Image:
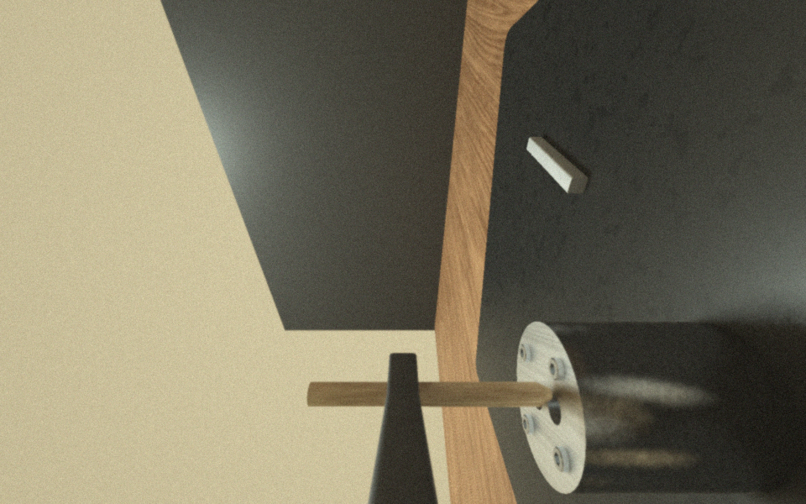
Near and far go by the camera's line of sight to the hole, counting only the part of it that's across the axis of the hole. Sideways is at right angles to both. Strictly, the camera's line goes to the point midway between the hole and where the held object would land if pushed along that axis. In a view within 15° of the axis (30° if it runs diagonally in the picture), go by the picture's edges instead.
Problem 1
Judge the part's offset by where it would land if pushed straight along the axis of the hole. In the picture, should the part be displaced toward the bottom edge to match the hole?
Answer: Yes
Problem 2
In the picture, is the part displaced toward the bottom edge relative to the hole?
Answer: No
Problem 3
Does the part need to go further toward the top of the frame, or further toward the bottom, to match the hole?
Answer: Further toward the bottom
